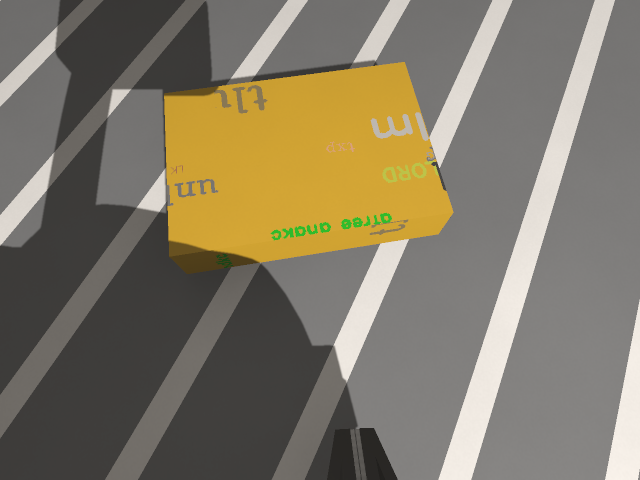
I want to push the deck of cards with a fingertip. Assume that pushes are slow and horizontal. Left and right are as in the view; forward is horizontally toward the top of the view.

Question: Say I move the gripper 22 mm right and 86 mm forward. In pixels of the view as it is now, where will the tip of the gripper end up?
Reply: (407, 174)

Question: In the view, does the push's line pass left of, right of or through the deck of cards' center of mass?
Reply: Right of it

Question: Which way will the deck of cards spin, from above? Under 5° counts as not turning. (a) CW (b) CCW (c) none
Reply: b

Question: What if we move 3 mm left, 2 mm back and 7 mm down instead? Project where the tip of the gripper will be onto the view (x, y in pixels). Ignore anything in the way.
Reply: (343, 449)

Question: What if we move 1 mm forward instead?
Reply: (354, 438)

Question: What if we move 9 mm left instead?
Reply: (322, 441)

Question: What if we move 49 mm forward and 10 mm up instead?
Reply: (351, 263)

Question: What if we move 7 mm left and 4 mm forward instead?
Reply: (330, 425)
